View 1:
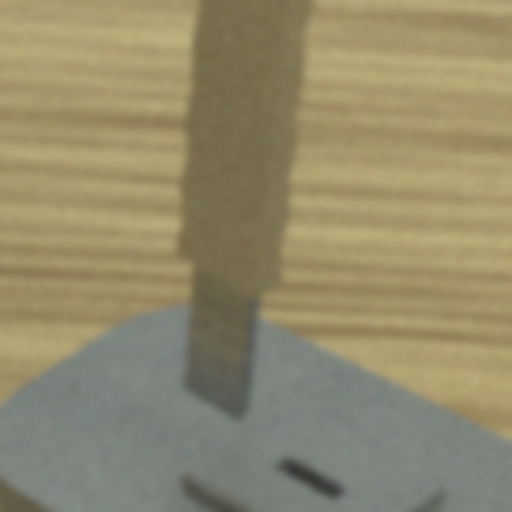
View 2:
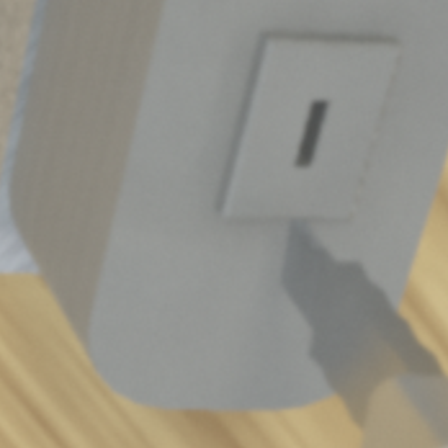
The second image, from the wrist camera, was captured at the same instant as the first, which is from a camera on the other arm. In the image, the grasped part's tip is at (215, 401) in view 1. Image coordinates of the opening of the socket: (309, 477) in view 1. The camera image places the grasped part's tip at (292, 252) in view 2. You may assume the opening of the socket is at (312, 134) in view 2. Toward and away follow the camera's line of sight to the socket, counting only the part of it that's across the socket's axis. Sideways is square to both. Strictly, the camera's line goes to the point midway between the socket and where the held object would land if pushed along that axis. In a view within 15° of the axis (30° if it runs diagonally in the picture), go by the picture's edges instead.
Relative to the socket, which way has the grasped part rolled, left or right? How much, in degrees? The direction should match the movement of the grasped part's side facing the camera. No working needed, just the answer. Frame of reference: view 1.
3 degrees right
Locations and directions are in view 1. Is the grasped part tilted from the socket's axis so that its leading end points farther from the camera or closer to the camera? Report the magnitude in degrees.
0 degrees
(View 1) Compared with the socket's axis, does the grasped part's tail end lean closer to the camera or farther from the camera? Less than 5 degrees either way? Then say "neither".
neither
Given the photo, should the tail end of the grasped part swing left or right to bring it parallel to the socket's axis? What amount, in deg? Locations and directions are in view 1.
10 degrees left
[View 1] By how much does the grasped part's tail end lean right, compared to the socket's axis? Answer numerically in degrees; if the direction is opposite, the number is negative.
10
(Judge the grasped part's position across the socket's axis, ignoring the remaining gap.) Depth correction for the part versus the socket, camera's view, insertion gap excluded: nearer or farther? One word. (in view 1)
nearer
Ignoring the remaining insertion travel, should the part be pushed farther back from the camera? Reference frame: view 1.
No.
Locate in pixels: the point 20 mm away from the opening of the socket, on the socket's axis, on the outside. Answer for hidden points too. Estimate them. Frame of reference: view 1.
(289, 272)
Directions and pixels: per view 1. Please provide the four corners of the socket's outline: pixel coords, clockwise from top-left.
(273, 465), (286, 456), (346, 488), (333, 498)
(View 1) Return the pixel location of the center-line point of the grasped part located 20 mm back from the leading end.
(234, 195)
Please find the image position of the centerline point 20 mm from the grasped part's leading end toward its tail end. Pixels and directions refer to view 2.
(358, 342)
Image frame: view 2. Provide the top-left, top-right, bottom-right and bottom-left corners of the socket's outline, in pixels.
(313, 100), (330, 101), (311, 168), (295, 167)
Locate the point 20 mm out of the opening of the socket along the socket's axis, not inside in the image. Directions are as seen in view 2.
(407, 241)
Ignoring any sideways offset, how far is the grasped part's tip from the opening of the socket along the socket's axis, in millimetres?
2.5 mm
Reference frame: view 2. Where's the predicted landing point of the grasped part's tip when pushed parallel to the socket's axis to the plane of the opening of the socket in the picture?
(281, 239)
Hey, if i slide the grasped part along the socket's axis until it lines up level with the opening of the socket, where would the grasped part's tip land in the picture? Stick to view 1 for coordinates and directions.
(218, 425)
